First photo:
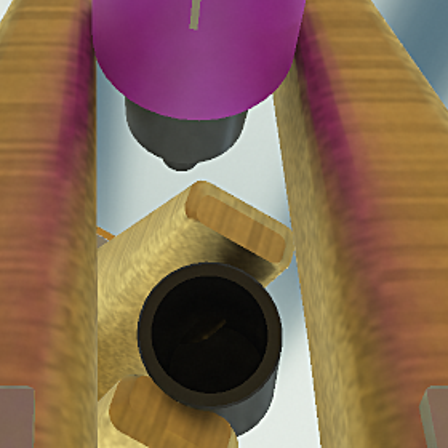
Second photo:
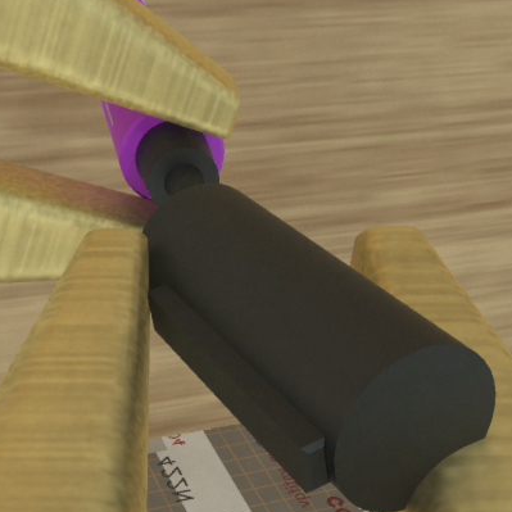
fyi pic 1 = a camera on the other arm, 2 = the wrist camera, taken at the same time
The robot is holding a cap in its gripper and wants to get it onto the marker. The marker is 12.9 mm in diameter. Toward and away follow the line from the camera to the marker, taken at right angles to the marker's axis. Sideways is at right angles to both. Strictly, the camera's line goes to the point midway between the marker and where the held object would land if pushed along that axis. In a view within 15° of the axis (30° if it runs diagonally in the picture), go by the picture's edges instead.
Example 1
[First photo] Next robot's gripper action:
Swing the cap's tail end 4° left and 16° to the near side, pivoting on its leading end. Move the cap 5.8 mm left and 5.3 mm to the far side. Then slide it straight on.
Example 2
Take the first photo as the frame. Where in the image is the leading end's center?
[209, 333]
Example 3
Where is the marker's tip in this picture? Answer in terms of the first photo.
[180, 155]
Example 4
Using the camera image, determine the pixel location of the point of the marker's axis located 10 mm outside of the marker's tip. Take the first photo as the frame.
[175, 204]
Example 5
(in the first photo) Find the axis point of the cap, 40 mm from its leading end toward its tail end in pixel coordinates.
[216, 377]
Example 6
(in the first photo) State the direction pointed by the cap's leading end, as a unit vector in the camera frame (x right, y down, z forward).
[-0.11, -0.37, -0.92]
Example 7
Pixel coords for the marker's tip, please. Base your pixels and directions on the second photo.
[192, 201]
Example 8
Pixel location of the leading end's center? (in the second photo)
[198, 248]
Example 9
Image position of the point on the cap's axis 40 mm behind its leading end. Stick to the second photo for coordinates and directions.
[393, 411]
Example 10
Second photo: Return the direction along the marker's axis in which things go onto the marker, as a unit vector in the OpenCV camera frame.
[-0.13, -0.46, 0.88]
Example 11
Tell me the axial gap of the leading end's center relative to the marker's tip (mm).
29.8 mm
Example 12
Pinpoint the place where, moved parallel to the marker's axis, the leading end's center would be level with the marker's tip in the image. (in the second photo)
[164, 162]
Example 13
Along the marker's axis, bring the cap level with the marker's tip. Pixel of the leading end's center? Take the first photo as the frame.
[231, 208]
